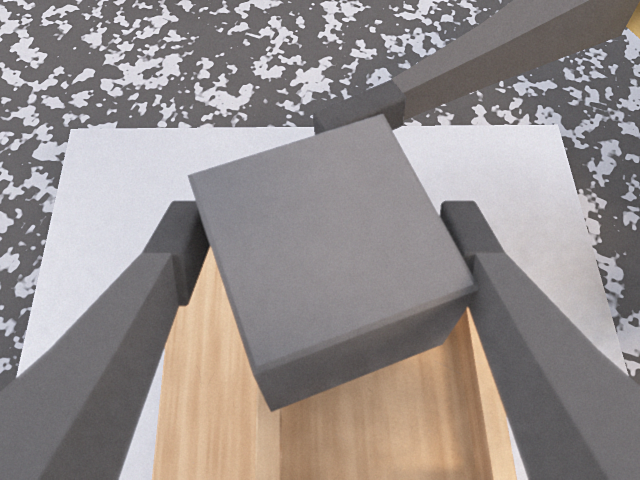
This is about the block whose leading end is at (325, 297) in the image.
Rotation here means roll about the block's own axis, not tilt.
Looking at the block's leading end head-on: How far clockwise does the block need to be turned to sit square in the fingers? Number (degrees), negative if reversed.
-21

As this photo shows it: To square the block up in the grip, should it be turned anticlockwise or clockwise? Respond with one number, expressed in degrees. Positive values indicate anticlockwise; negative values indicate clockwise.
-21

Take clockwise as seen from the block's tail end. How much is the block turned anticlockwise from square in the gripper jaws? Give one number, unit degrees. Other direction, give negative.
21

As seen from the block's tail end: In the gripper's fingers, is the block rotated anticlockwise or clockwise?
anticlockwise
